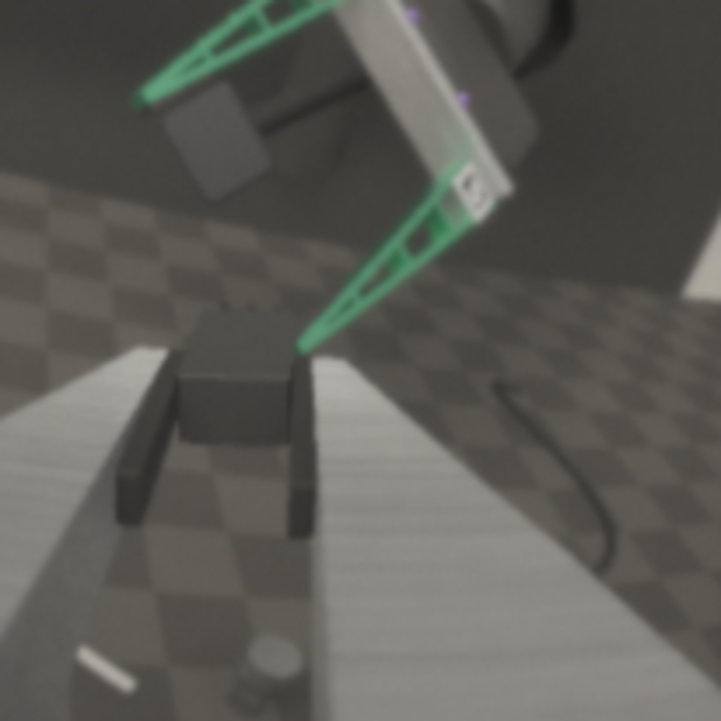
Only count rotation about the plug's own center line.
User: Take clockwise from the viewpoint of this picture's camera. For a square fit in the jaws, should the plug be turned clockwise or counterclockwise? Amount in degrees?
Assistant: 2.0° clockwise
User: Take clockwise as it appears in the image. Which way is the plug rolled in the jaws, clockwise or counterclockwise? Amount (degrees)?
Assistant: 2.0° counterclockwise
